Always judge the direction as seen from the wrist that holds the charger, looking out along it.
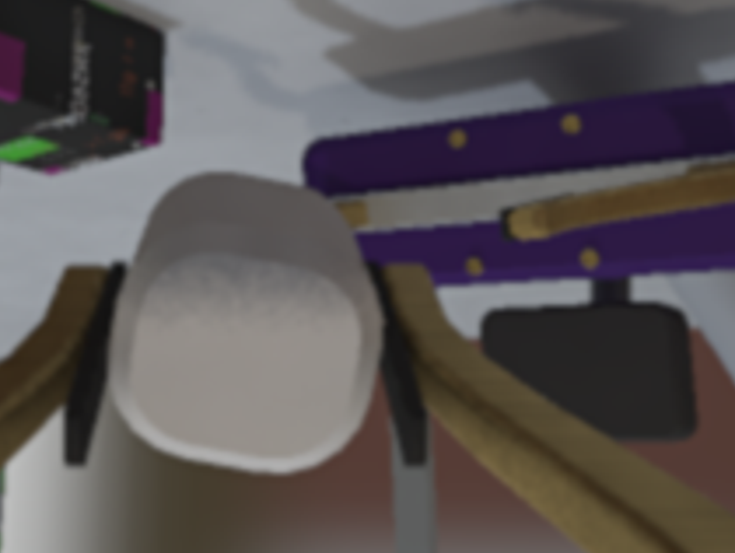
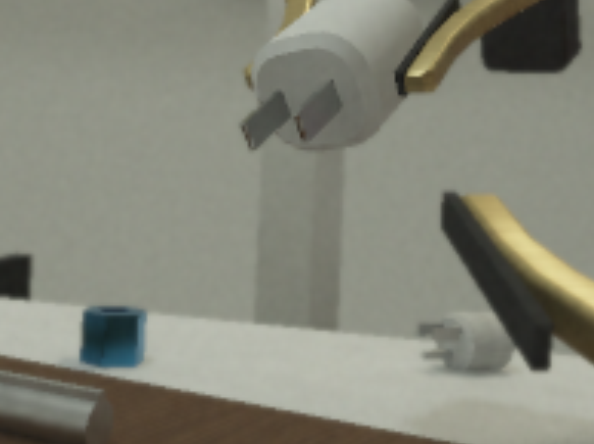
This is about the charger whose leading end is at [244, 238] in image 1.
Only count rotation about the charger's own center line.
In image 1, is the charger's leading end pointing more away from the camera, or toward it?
Away

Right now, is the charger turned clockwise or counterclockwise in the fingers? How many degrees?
Clockwise, 11°

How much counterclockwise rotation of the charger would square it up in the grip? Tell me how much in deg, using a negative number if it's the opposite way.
11

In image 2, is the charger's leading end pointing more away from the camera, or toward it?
Toward
